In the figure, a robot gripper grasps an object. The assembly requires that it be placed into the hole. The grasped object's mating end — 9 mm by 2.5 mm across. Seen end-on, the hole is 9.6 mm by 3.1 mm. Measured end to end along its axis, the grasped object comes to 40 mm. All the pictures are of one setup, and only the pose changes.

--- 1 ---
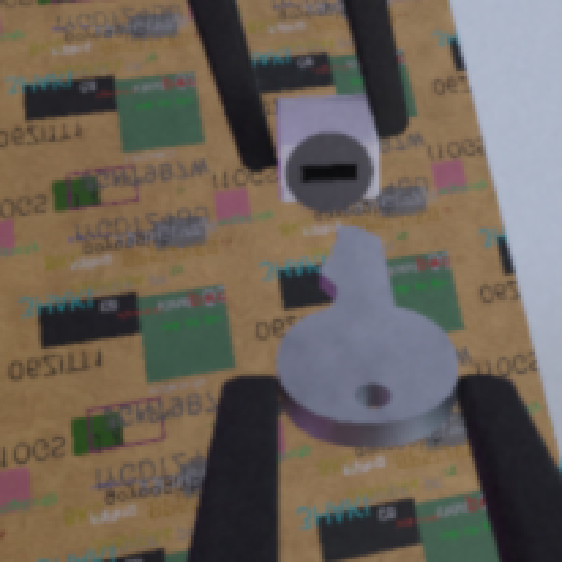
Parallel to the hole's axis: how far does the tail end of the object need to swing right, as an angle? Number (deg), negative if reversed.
0
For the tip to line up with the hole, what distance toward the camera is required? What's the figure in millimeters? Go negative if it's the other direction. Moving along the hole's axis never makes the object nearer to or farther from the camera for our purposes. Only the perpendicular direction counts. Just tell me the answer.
-3.3
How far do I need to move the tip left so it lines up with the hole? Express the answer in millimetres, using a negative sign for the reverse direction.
1.3
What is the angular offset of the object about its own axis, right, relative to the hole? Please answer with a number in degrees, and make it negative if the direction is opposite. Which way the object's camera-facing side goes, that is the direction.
2
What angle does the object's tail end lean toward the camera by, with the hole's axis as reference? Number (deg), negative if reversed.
-4
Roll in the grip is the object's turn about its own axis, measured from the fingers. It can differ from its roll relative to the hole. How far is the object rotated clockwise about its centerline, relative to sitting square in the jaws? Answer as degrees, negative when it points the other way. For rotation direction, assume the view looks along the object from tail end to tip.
-2

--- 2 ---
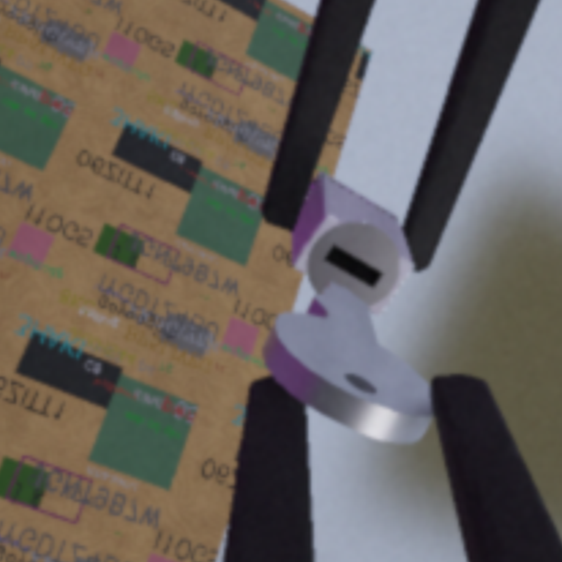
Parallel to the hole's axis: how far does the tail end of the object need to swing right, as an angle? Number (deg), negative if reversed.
-1
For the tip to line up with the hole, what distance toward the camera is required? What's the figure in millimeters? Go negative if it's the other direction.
-2.9
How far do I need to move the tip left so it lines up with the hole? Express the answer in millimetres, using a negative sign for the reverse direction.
-3.5
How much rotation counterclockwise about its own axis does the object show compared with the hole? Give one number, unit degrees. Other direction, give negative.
6
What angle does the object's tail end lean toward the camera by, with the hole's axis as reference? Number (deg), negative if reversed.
5
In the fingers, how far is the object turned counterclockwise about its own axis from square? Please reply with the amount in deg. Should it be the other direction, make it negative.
-25

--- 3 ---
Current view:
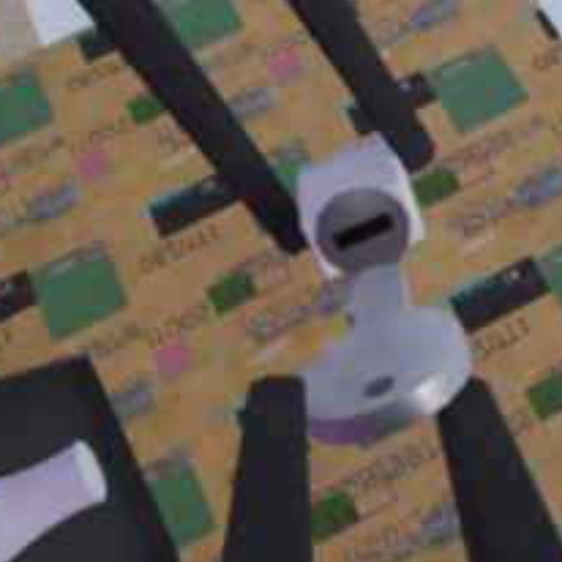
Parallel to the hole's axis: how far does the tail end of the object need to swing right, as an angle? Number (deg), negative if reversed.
2
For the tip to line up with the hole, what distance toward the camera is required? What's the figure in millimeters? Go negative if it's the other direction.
1.5
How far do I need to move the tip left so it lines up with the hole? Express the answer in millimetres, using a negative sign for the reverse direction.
0.3
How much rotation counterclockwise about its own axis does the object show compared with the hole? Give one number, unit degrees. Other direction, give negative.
0
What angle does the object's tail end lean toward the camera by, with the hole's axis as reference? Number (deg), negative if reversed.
6
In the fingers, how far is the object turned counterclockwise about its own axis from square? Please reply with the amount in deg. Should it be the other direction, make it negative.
25

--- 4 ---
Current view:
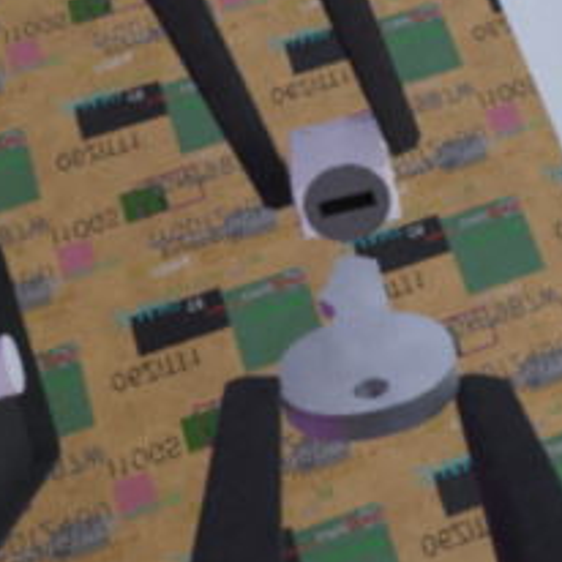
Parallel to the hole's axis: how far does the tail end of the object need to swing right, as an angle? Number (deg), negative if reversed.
-2
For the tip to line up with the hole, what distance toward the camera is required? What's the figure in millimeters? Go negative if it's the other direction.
-4.6
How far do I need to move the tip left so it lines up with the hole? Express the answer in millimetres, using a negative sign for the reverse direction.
-1.9
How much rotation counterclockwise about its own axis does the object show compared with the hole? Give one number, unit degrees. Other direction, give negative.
-2
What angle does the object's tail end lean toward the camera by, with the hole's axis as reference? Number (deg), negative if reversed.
7
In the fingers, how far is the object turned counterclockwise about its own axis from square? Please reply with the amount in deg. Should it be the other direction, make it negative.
13

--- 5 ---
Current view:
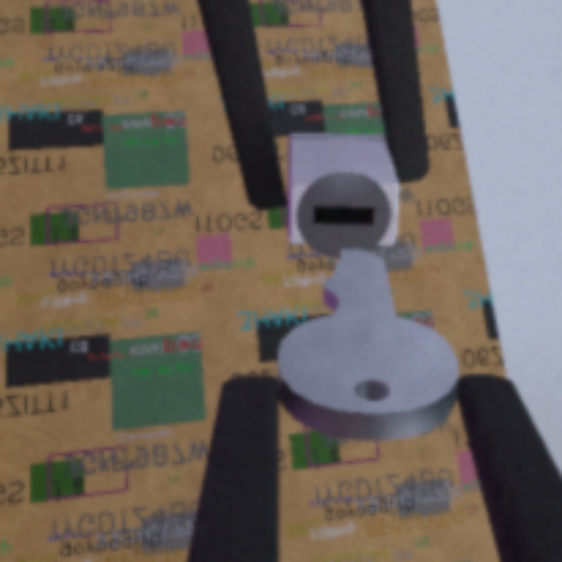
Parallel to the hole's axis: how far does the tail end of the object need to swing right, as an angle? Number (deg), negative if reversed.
0
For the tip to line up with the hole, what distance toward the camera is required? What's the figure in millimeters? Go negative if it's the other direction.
0.0
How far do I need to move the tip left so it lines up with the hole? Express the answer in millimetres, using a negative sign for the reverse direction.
0.0
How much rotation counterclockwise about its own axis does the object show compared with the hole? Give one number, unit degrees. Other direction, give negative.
0
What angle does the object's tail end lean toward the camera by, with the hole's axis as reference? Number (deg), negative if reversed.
0
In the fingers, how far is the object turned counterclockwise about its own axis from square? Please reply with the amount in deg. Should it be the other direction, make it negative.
0
